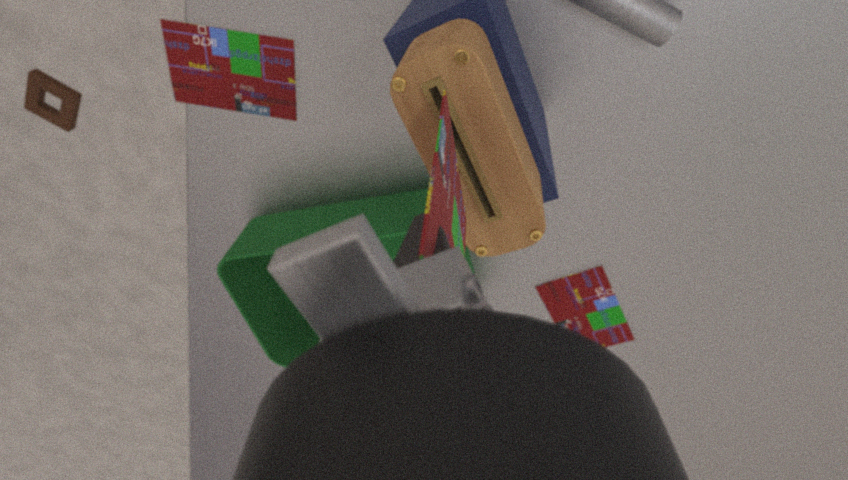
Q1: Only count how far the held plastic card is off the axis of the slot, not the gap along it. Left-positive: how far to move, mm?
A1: -2.9 mm

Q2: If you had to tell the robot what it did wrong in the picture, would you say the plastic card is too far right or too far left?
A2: I'd say it's too far left.

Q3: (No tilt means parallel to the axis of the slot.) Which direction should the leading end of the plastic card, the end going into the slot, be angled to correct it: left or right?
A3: right

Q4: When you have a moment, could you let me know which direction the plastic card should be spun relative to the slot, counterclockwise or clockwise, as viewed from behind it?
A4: Counterclockwise

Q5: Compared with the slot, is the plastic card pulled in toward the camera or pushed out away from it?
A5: Pushed out

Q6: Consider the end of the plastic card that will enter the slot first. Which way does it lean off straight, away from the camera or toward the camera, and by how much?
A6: Toward the camera, 2°

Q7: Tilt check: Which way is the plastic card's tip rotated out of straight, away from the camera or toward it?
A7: The tip is rotated 2° toward the camera.

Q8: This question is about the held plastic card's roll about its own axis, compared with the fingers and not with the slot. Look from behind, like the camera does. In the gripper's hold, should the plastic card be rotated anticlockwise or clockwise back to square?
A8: It should be rotated anticlockwise by 16 degrees.

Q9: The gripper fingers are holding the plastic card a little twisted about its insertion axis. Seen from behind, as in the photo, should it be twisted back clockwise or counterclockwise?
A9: Counterclockwise
